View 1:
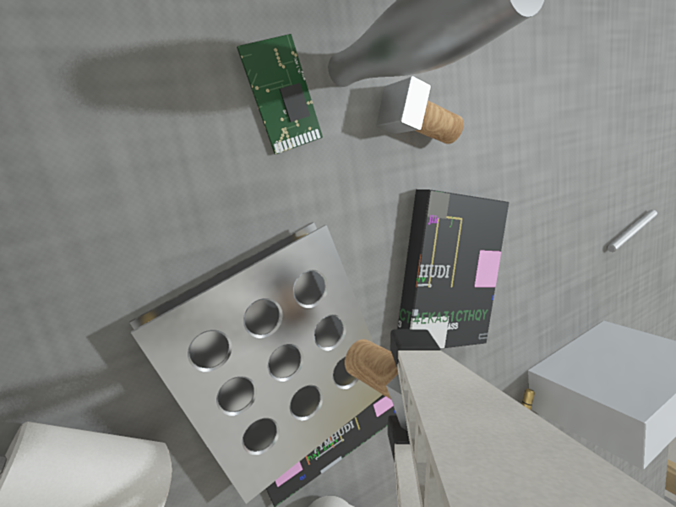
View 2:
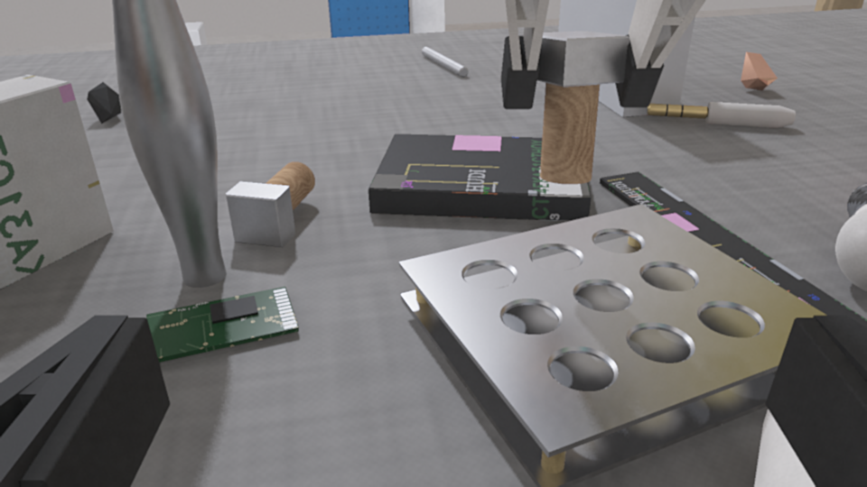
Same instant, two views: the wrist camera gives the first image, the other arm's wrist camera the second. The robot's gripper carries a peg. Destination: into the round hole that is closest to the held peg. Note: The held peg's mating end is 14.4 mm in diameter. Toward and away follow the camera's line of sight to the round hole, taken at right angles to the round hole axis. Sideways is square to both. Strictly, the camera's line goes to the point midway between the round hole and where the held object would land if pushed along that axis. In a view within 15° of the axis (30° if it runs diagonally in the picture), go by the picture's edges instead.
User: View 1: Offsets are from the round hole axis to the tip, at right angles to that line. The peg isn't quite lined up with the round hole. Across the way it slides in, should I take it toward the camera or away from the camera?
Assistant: away
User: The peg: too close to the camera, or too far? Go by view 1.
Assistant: Too close
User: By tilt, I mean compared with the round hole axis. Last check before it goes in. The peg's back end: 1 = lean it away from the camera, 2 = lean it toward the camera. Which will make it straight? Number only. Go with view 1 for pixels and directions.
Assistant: 2
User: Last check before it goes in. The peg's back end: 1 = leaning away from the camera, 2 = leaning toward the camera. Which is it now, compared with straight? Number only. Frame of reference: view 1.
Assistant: 1
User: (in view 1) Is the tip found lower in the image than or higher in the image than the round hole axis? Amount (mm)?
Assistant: Lower, 1.5 mm
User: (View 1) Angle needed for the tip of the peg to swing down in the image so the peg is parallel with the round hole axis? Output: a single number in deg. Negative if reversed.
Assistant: -4
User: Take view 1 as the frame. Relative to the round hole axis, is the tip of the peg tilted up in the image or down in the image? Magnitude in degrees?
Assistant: Down, 4 deg
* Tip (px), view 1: [359, 357]
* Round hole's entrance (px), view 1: [330, 332]
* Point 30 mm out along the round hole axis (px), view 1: [368, 358]
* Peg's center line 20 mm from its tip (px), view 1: [397, 378]
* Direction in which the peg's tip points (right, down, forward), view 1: [-0.60, -0.16, 0.78]
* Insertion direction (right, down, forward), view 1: [-0.49, -0.16, 0.86]
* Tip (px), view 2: [565, 177]
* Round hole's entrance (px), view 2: [556, 256]
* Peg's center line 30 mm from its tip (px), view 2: [573, 68]
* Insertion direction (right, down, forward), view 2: [0.01, 0.87, 0.49]
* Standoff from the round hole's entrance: 27.4 mm
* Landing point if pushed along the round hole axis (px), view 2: [558, 260]
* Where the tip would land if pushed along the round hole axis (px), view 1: [325, 333]
